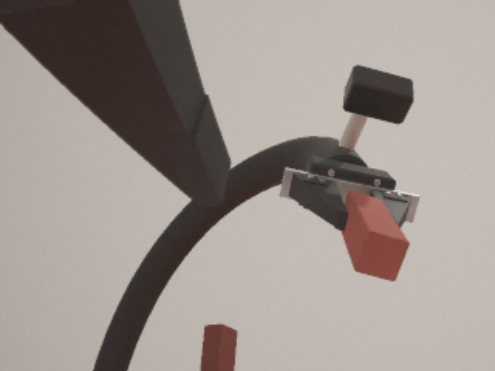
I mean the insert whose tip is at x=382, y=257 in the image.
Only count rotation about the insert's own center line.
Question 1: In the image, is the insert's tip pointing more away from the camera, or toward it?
toward
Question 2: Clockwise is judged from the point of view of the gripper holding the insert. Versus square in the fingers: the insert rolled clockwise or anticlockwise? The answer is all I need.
anticlockwise
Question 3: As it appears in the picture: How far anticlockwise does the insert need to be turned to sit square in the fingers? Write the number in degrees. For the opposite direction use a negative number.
6
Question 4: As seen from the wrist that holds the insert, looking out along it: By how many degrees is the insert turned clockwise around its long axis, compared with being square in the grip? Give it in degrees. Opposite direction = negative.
-6
